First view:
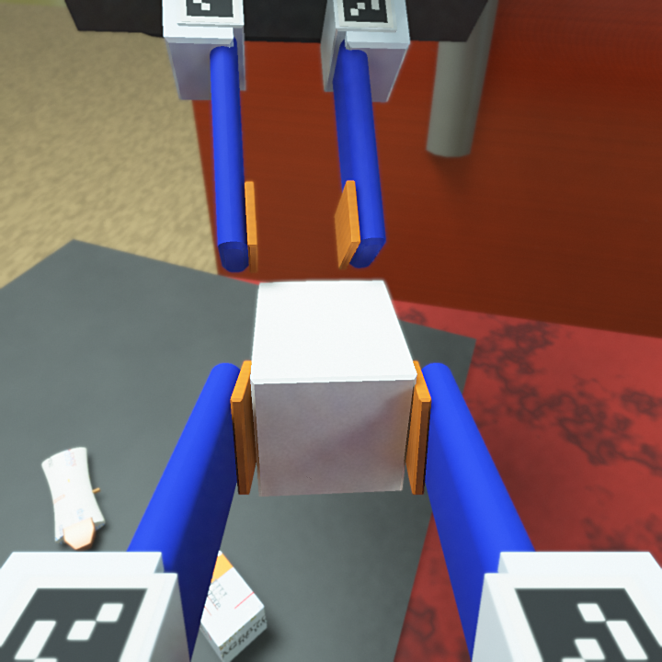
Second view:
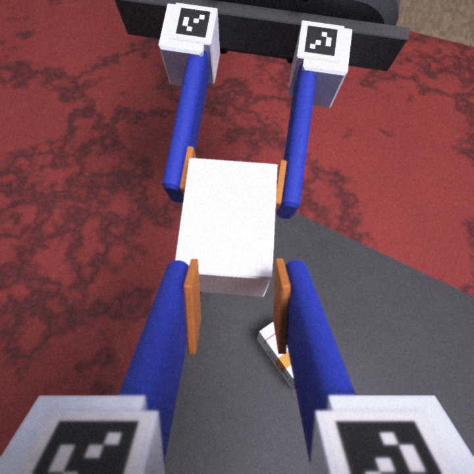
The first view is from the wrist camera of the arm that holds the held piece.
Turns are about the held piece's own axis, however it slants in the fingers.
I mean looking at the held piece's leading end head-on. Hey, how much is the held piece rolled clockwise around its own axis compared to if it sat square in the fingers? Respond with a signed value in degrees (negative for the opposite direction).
-1
